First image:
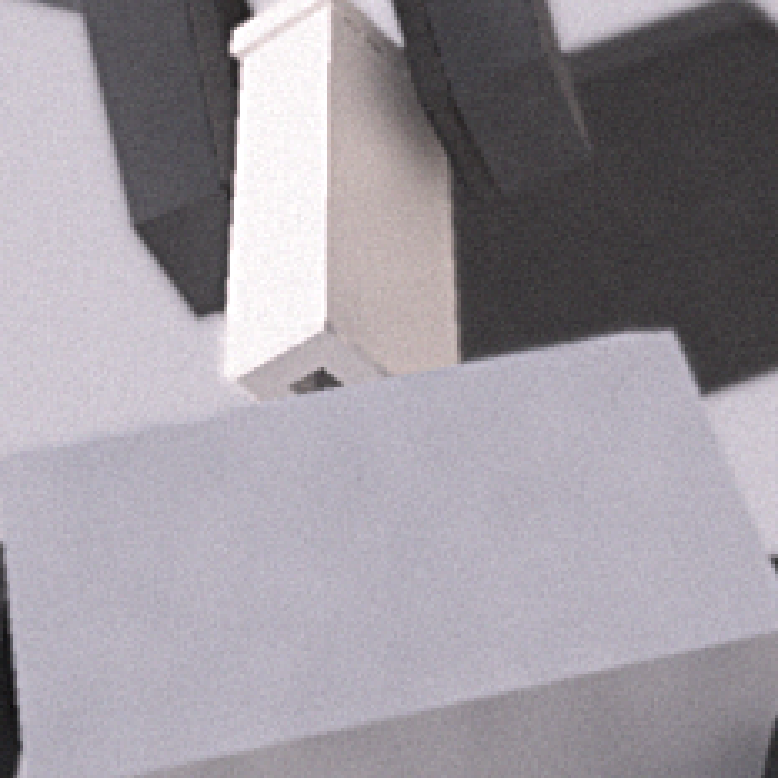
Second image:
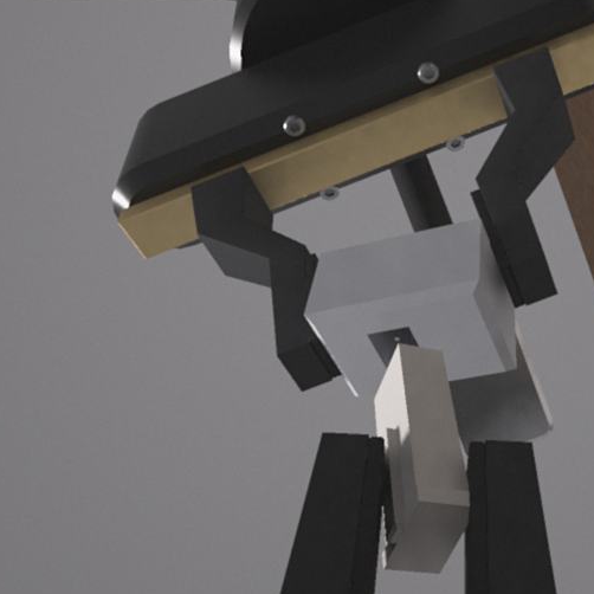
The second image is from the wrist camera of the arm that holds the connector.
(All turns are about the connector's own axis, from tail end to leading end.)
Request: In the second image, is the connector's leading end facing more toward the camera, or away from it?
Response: away
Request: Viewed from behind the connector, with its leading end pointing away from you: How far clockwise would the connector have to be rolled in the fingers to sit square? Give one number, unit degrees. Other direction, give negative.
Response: -18
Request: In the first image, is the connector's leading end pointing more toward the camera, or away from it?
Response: toward
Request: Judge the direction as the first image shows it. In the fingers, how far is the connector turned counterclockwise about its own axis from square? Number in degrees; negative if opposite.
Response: 18
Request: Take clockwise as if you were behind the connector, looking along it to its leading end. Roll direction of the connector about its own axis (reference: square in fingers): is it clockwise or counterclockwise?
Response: clockwise
